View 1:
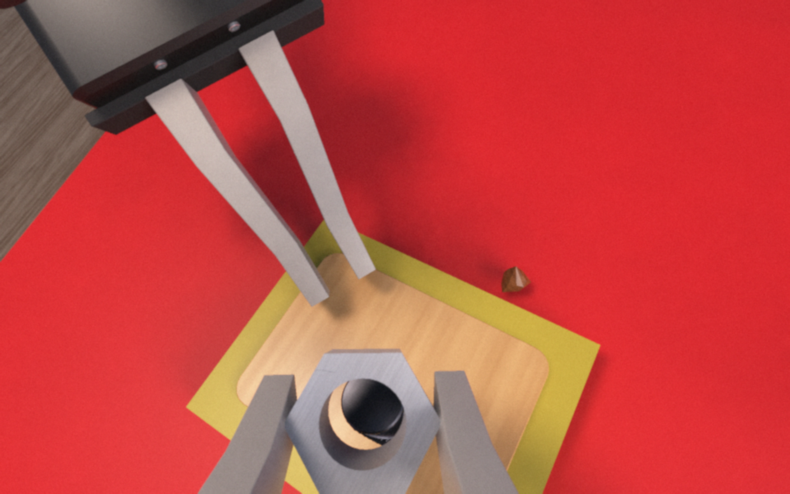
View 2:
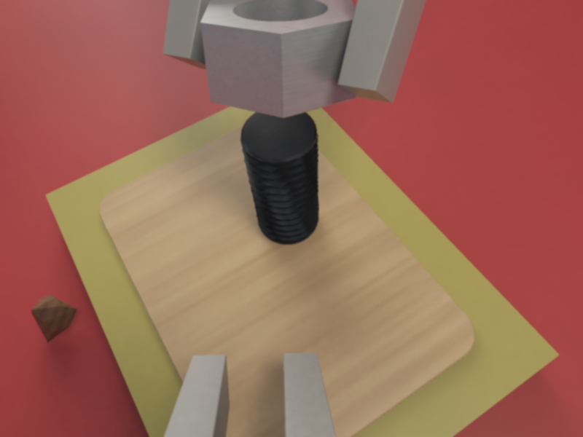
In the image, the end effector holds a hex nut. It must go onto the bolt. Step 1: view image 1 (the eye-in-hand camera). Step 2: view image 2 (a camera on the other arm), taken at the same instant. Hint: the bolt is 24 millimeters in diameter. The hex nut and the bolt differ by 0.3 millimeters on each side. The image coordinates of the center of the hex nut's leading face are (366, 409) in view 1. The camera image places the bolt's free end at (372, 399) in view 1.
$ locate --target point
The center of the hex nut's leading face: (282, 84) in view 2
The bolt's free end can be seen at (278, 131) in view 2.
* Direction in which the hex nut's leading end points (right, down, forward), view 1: [-0.01, 0.16, 0.99]
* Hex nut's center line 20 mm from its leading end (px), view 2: (280, 10)
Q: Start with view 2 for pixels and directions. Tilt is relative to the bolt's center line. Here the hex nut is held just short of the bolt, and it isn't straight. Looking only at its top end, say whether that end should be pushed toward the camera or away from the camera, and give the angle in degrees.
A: Toward the camera, 21°
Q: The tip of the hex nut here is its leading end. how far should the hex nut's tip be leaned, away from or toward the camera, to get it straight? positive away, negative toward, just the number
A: +21°
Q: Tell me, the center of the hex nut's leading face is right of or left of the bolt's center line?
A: Right
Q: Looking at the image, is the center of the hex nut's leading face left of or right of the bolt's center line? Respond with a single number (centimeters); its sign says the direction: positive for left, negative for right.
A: -0.25
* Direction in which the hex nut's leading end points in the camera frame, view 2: [0.02, 0.80, 0.59]
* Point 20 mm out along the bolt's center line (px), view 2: (272, 79)
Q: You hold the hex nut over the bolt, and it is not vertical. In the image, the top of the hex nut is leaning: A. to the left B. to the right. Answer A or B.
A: B
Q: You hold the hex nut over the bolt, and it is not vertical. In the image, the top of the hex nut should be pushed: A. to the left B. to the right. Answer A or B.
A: A
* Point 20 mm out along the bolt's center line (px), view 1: (361, 388)
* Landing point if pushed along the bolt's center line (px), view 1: (373, 415)
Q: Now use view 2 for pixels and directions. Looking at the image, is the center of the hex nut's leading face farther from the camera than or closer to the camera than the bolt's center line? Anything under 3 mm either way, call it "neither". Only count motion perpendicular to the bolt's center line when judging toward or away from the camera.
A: Farther
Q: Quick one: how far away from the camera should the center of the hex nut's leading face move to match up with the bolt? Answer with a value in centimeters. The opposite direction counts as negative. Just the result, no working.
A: -0.49
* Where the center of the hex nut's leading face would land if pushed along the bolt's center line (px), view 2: (285, 118)
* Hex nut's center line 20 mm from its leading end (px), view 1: (362, 423)
